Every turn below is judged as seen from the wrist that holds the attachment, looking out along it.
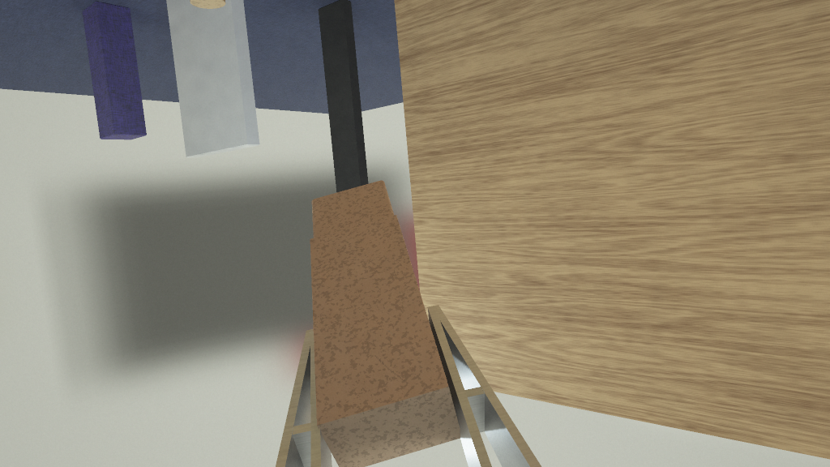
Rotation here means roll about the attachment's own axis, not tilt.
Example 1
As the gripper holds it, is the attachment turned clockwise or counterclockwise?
Counterclockwise
